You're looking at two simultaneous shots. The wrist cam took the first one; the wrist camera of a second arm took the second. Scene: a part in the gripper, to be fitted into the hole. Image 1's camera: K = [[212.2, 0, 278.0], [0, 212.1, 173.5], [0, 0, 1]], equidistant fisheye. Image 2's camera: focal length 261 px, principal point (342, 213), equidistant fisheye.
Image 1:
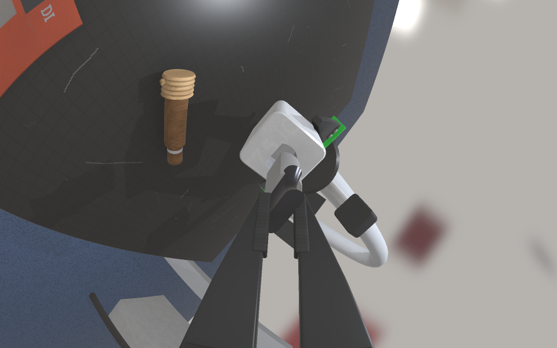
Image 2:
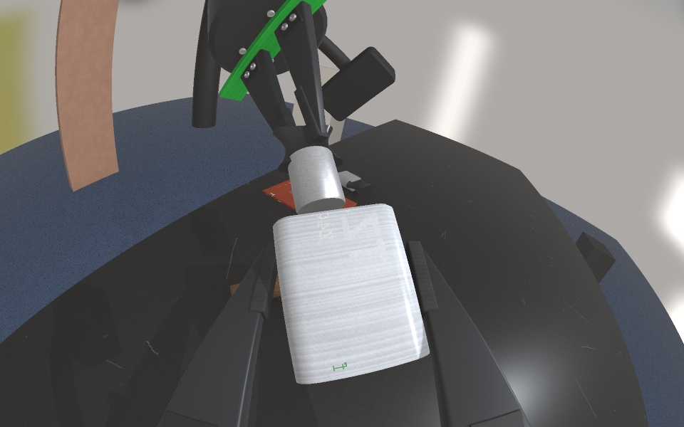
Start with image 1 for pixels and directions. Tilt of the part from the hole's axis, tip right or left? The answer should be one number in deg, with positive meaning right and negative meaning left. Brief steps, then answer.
Tip at (282, 166)
30 mm back along its center line: (281, 196)
If it were straight, that would be at (281, 191)
The difference has a component of 0.9 px right
At about 1.95 px/mm, that's 0.9 / 1.95 = 0.5 mm
Its rear end leans asin(0.5 / 30) = 1° that way, so its tip points left
So: -1

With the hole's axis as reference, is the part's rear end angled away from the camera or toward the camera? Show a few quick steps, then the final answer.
If it were straight, the part would be seen about 25° from end-on
It's seen about 31° from end-on
Its rear end leans 31 - 25 = 6° away from the camera, so its tip points toward the camera
So: Away

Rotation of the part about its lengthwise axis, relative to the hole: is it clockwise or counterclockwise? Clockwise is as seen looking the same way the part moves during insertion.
Counterclockwise
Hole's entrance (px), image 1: (280, 159)
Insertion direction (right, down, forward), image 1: [0.04, -0.46, 0.89]
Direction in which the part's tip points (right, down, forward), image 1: [0.03, -0.54, 0.84]
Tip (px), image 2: (321, 208)
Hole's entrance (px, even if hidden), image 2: (324, 232)
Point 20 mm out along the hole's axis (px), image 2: (317, 191)
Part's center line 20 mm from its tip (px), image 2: (312, 169)
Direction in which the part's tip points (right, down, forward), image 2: [0.25, 0.91, -0.32]
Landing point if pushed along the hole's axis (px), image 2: (325, 230)
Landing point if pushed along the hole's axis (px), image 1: (282, 160)

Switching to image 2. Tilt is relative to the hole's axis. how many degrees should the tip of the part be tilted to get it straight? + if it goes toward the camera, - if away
+4°
